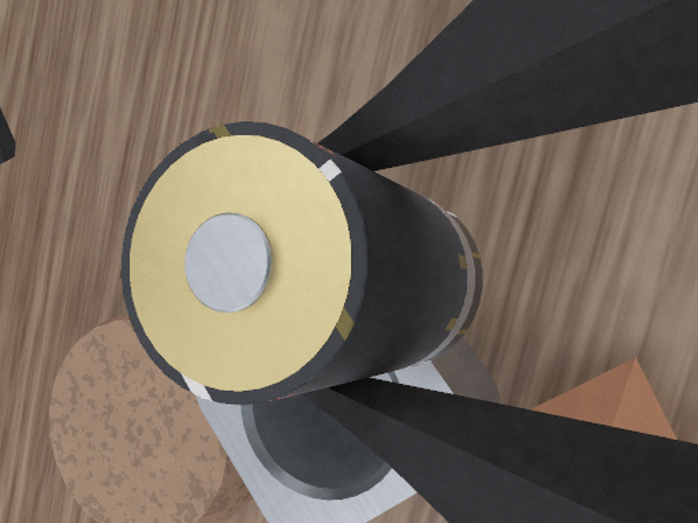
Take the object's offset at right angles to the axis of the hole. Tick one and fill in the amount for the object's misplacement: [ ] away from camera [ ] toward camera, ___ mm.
Toward camera, 26 mm
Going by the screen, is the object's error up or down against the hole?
The error is up on the screen.
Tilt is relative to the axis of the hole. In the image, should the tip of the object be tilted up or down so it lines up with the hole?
up
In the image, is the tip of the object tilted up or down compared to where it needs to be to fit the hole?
down
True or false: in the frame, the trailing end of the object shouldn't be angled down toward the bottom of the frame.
False
